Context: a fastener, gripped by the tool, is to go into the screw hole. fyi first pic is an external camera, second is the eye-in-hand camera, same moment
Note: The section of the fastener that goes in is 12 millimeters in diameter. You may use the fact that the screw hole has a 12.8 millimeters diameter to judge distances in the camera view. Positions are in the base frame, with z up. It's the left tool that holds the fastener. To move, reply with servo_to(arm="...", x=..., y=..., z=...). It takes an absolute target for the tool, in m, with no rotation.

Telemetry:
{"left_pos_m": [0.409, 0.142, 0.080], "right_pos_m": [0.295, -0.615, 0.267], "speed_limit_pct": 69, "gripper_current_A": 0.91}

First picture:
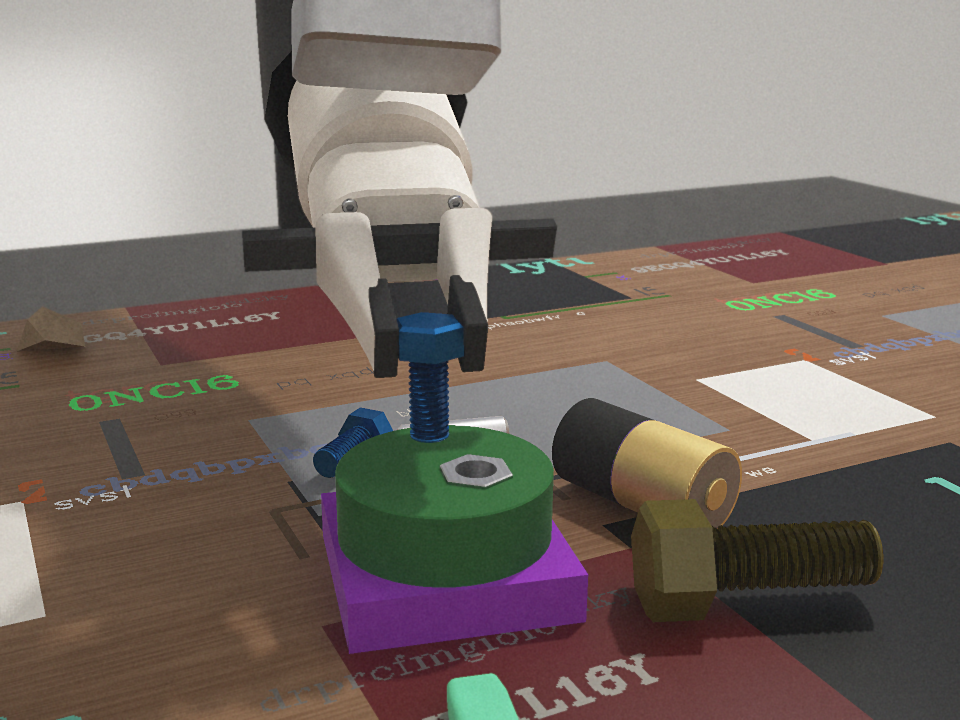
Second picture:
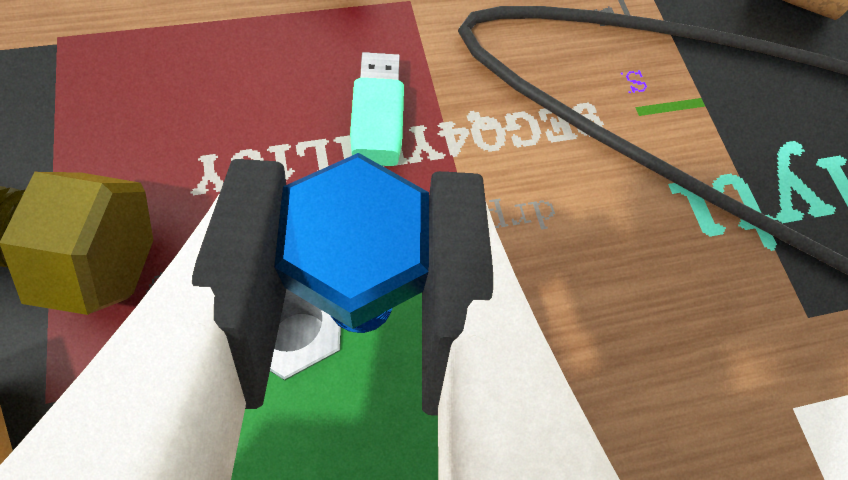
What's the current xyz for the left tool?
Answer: [0.409, 0.142, 0.080]

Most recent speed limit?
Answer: 69%
